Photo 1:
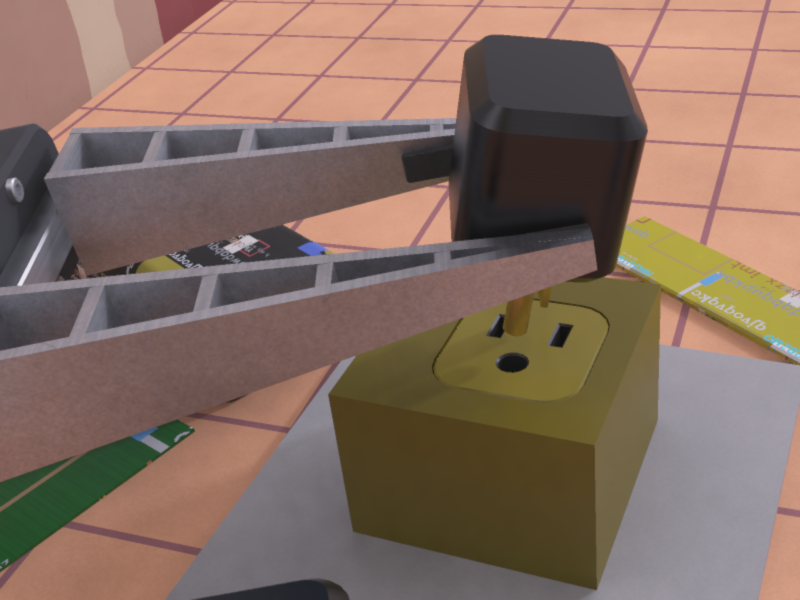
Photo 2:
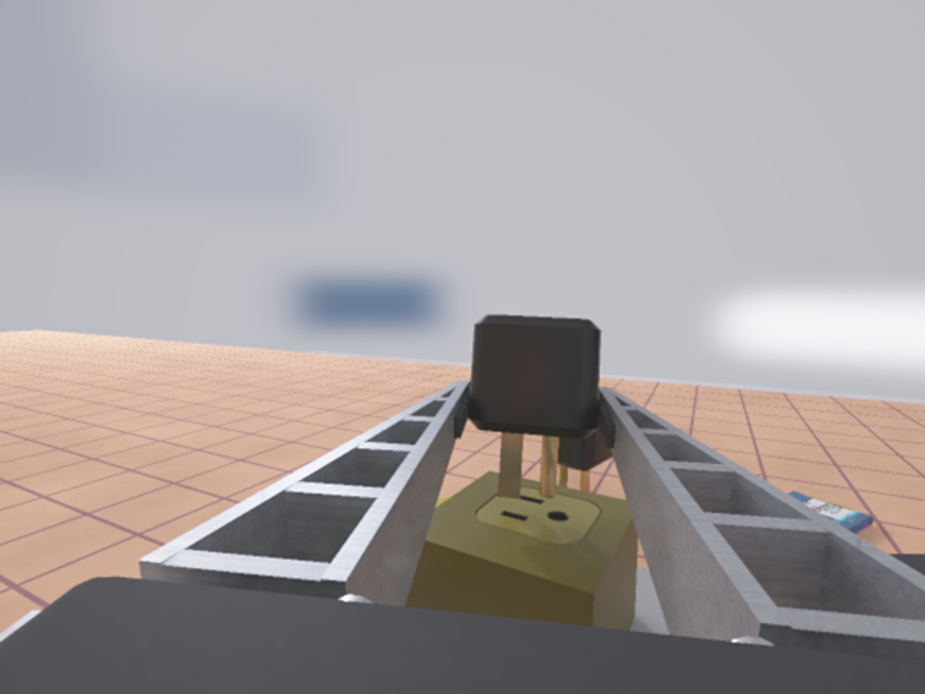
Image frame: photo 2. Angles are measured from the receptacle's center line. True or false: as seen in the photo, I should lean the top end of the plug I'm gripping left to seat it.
True

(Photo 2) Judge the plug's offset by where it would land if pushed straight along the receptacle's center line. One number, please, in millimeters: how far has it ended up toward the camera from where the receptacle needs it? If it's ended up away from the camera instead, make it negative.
+1.3 mm

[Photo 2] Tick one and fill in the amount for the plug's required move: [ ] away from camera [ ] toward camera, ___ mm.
Away from camera, 1.3 mm

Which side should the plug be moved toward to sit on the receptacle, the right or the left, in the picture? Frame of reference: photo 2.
right

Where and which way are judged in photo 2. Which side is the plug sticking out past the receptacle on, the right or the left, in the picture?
left

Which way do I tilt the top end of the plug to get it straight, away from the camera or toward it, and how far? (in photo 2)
Toward the camera, 11 degrees

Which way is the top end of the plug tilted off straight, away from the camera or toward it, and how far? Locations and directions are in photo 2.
Away from the camera, 11 degrees
